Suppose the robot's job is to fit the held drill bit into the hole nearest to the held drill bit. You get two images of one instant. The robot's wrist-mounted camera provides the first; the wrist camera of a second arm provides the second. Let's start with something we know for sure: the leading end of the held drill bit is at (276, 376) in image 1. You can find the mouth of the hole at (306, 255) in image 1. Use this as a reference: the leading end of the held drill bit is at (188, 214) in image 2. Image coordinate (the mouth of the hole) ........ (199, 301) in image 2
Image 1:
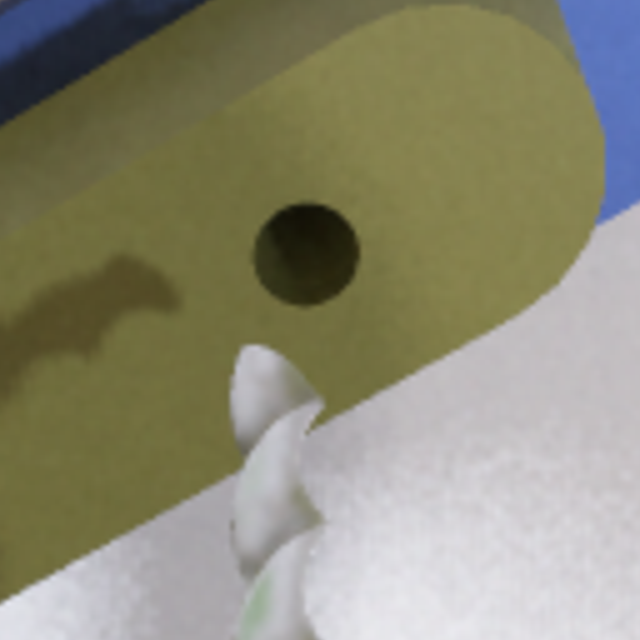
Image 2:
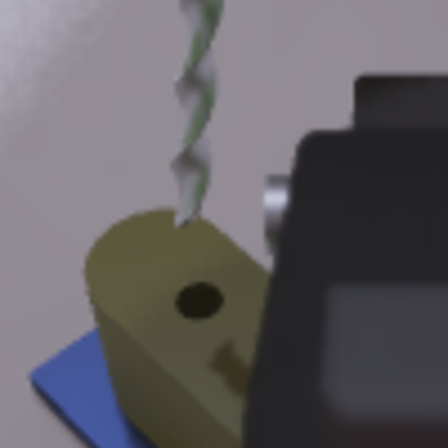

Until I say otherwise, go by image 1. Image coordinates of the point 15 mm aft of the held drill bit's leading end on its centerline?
(279, 516)
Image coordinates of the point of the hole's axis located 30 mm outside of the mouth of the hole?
(324, 437)
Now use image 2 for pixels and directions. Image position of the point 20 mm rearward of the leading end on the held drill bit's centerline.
(195, 96)
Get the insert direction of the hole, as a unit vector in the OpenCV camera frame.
[0.05, 0.60, 0.80]
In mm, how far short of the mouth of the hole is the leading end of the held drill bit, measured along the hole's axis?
19.5 mm
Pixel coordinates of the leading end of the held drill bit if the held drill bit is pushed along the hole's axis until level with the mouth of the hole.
(205, 313)
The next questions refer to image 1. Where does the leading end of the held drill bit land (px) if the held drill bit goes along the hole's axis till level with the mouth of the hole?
(268, 262)
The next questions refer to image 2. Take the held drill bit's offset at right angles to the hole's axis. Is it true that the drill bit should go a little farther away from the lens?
Yes
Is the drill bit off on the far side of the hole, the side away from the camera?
No
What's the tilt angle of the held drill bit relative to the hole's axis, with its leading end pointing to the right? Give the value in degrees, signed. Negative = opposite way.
-9
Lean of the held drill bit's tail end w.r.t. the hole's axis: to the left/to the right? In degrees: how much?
Right, 9°
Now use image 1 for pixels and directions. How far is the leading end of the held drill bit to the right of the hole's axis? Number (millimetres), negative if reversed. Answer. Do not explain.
-2.3
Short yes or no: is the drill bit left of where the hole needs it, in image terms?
Yes
